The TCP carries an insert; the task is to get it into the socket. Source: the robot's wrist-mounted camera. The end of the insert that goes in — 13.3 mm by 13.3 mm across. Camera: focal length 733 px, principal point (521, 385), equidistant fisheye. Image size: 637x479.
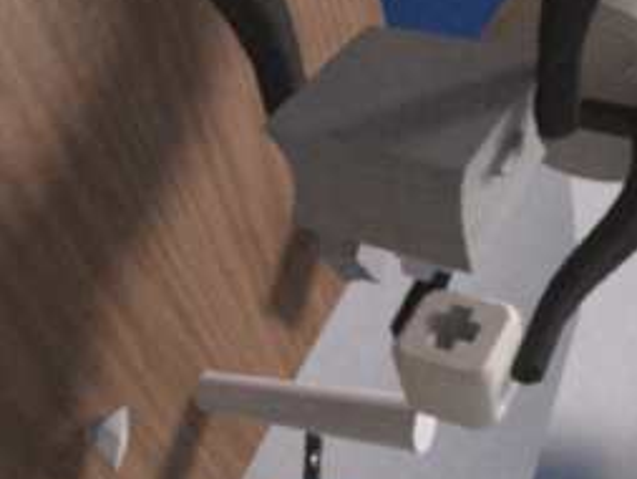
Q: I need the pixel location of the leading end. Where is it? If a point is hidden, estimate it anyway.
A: (430, 257)
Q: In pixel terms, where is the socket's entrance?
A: (451, 326)
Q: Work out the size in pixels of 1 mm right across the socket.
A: 4.3
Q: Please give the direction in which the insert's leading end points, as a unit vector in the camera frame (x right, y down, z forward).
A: [0.00, 0.56, 0.83]
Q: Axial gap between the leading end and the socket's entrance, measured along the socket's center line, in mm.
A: 25 mm
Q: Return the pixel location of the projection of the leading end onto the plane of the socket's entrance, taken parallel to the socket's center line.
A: (446, 336)
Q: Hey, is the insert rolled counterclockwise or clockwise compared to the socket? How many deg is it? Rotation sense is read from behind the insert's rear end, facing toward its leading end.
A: 0°
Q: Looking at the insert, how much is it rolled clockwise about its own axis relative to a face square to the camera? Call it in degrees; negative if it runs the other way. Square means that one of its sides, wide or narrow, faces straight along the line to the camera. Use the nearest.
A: 31
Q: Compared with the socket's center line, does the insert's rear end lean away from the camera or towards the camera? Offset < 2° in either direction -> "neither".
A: towards
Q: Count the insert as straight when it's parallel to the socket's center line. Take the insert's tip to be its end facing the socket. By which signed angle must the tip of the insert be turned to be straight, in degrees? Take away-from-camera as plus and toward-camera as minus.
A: -3°
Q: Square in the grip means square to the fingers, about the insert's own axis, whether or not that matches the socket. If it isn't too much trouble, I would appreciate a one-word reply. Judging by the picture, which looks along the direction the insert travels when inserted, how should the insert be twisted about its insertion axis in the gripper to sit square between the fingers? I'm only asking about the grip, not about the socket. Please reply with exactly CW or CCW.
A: CCW
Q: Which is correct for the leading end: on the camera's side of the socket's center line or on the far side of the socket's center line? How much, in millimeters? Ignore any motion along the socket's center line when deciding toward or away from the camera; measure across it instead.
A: camera's side, 3 mm
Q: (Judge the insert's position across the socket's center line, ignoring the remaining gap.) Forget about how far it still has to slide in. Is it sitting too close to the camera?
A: Yes
